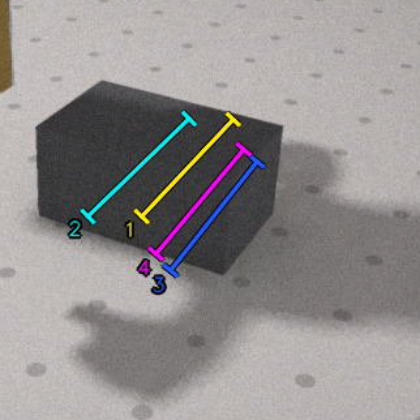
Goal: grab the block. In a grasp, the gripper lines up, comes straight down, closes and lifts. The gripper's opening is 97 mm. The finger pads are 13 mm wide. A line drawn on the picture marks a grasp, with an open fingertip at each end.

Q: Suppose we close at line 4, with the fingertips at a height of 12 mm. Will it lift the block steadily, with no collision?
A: Yes.
